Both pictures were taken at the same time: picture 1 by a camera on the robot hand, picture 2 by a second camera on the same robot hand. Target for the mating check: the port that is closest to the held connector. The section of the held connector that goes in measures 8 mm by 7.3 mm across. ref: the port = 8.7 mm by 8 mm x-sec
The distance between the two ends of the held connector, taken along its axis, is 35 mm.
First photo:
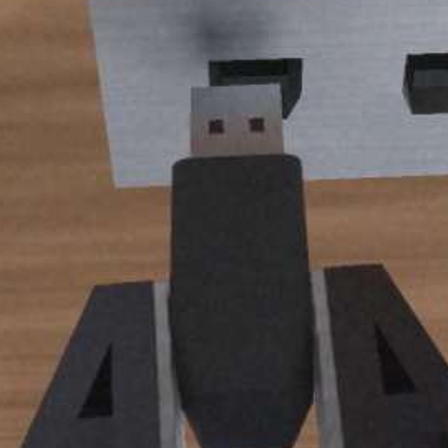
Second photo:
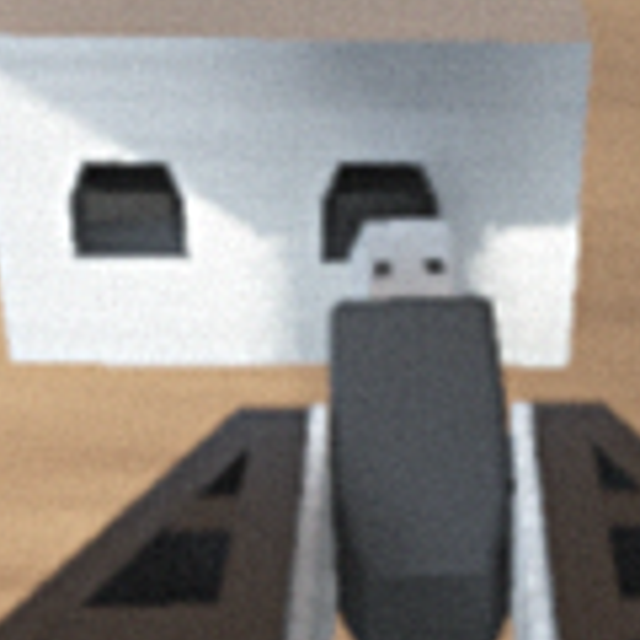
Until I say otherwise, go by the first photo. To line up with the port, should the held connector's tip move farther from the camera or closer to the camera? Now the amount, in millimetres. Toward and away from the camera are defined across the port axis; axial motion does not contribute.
Farther, 1.6 mm
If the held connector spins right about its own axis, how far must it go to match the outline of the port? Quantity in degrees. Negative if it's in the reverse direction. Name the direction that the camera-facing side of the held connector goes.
2.0
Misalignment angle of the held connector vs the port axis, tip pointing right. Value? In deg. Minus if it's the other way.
1.3
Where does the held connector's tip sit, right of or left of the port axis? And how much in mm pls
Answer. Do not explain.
Left, 1.8 mm
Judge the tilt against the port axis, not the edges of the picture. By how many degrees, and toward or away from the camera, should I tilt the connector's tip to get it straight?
6.6 degrees, toward the camera.
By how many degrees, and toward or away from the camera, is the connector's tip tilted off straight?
6.6 degrees, away from the camera.
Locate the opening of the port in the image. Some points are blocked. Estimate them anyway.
[255, 90]
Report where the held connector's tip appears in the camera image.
[237, 115]
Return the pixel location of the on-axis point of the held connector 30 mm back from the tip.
[244, 370]
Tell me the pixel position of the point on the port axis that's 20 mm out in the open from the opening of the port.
[268, 259]
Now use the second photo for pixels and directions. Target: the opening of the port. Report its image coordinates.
[380, 213]
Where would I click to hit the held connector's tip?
[406, 262]
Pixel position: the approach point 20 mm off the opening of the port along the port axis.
[379, 359]
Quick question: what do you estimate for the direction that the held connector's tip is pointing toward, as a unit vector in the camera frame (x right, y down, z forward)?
[-0.04, -0.69, 0.72]
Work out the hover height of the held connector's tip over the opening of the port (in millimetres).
4.5 mm
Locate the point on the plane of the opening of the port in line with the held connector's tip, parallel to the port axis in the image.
[406, 232]
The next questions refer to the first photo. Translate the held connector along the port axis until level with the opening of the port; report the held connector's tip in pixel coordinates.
[235, 79]
